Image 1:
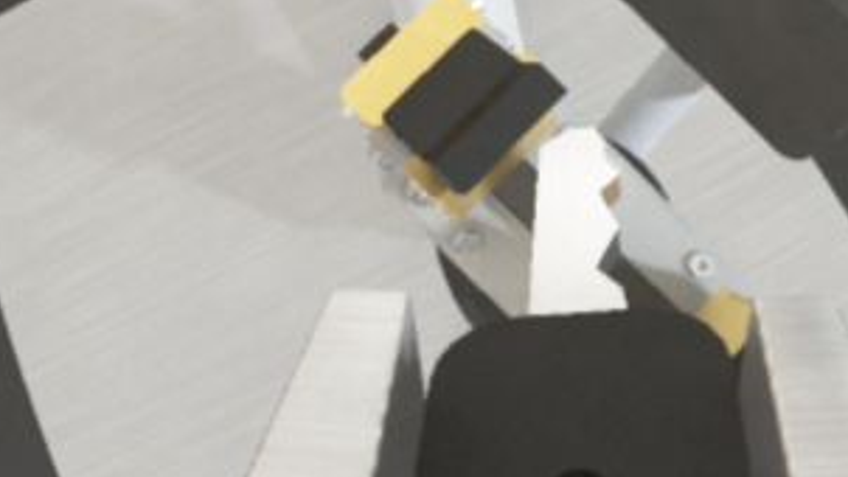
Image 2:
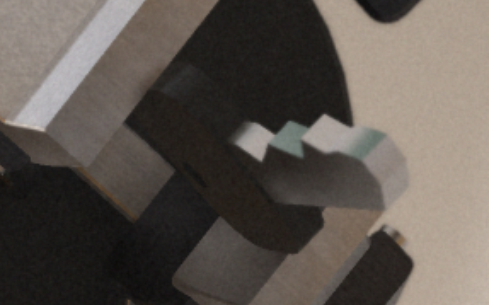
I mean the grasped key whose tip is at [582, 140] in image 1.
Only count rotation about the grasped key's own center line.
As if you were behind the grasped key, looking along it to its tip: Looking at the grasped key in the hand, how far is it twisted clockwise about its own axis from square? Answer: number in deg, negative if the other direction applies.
-6
